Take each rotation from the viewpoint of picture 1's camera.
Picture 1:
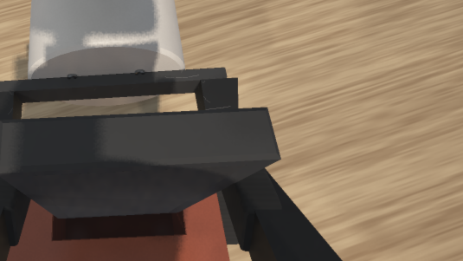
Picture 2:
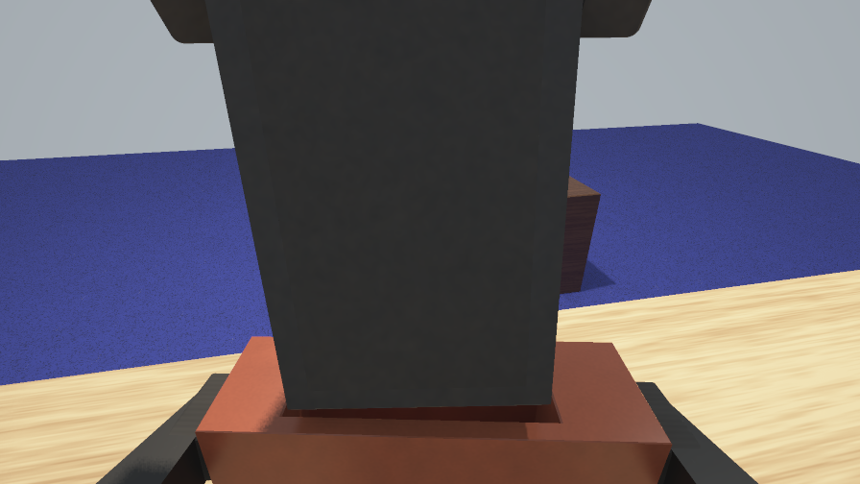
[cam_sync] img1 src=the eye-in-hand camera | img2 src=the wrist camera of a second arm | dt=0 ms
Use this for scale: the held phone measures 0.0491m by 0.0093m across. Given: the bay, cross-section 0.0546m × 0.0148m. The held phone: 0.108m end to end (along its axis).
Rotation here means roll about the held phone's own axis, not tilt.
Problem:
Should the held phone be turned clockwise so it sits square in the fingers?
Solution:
yes
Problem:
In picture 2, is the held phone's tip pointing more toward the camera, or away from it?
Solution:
away
